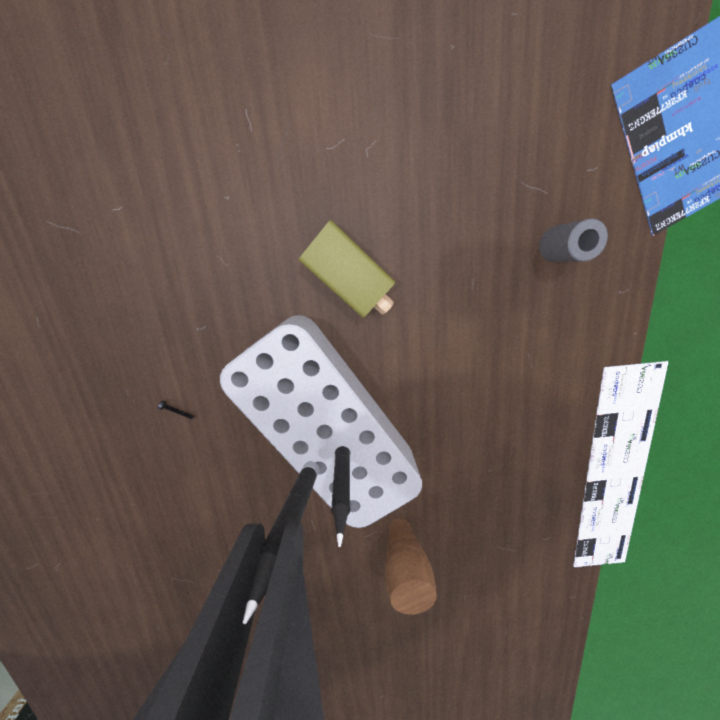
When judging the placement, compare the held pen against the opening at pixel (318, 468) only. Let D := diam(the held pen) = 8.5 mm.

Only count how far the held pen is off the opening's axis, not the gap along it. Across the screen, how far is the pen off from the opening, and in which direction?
4.2 mm to the left
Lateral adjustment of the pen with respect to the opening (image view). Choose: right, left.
Right
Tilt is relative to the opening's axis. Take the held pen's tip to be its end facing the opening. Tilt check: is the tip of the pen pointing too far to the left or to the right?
right
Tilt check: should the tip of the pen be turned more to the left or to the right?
left
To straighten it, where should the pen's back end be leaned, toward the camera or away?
It should be leaned away from the camera.
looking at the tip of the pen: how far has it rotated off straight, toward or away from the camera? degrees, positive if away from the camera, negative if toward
+15°
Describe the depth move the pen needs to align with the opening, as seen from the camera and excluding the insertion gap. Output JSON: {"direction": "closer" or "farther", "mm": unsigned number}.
{"direction": "farther", "mm": 11.0}
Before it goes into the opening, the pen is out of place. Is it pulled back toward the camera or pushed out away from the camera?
Pulled back
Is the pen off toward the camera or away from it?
toward
